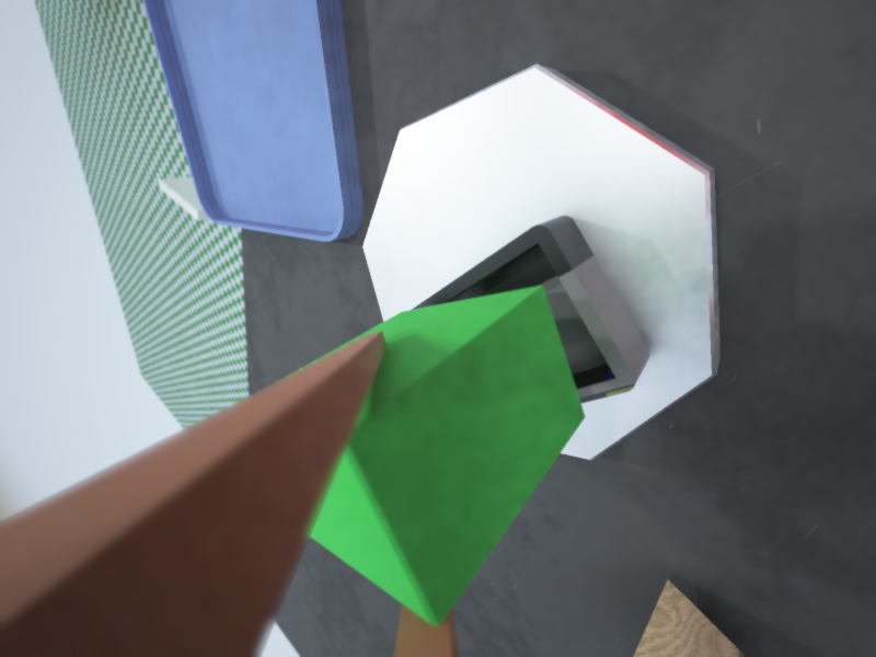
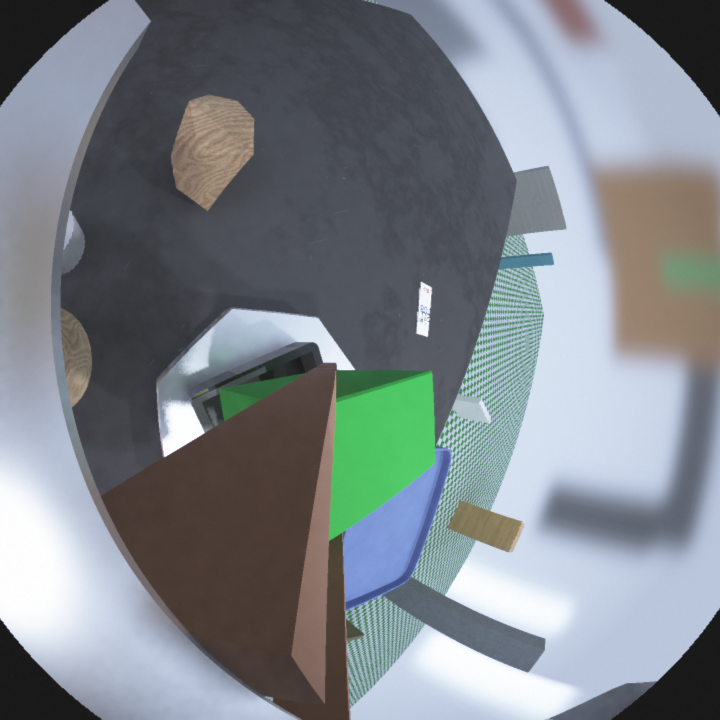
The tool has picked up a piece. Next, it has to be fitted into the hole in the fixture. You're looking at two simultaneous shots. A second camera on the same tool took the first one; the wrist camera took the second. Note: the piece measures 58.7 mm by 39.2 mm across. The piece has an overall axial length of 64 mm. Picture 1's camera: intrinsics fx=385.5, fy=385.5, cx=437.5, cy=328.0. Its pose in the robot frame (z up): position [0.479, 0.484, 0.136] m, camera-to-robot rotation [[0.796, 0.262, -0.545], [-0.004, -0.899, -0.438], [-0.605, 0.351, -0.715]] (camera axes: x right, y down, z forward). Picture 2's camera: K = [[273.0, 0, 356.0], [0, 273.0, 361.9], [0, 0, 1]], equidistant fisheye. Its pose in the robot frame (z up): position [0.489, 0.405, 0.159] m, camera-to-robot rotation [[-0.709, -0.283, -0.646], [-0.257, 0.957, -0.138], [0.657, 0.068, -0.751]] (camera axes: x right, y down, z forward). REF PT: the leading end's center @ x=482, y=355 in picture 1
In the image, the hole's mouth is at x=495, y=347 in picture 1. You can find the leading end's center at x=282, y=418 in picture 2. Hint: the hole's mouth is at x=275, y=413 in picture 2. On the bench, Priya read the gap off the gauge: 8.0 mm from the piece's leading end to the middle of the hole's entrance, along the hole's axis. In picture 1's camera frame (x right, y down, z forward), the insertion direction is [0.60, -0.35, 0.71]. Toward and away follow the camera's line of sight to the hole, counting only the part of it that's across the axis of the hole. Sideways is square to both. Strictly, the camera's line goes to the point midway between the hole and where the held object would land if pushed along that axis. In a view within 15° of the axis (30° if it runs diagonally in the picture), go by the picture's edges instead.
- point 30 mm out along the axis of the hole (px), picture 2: x=305, y=430
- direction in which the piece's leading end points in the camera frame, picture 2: [-0.72, 0.01, 0.70]
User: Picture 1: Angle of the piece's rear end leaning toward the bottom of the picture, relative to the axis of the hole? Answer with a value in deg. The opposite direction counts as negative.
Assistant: 1
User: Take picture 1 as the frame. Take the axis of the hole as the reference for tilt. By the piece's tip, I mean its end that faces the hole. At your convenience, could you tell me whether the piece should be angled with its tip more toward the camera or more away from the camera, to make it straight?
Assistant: Away
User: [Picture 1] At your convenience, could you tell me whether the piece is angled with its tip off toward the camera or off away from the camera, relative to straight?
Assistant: Toward
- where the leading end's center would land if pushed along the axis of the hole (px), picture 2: x=275, y=414
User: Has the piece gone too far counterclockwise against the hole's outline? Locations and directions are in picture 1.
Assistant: No
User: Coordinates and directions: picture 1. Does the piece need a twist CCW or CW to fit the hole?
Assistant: It needs a 15° twist CCW.
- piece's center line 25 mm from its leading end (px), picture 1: x=431, y=397
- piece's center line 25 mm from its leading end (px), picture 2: x=313, y=427
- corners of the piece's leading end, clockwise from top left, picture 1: x=405, y=312, x=542, y=287, x=583, y=412, x=442, y=401
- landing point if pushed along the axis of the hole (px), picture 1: x=494, y=346
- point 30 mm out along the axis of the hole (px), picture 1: x=441, y=388
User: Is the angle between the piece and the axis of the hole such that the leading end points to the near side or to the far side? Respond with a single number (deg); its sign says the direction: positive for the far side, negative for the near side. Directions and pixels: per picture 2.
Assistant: -1
